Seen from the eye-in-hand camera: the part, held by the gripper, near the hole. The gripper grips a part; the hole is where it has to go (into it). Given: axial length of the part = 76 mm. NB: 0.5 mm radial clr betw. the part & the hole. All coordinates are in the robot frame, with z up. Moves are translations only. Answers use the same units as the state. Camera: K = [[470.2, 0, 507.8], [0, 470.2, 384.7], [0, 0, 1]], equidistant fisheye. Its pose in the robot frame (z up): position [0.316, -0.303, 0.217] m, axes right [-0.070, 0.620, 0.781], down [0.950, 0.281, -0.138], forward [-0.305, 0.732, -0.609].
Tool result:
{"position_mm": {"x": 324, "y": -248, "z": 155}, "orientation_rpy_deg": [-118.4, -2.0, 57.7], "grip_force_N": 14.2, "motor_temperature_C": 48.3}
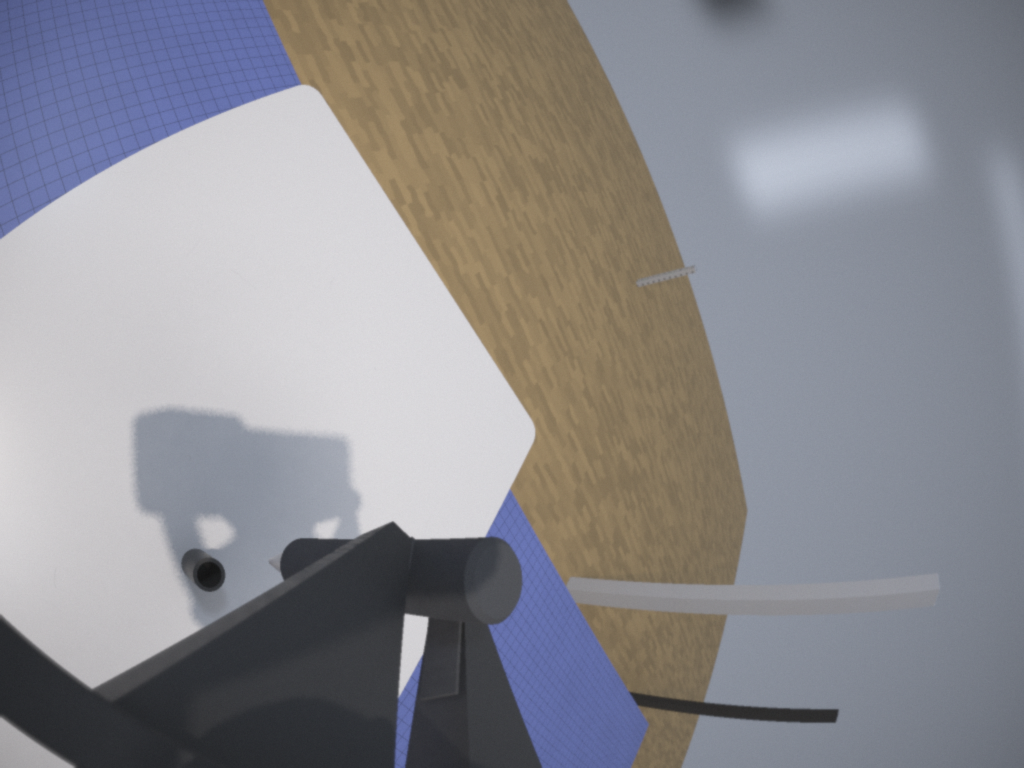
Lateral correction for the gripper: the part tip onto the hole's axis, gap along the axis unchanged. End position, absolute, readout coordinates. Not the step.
{"x": 345, "y": -240, "z": 155}
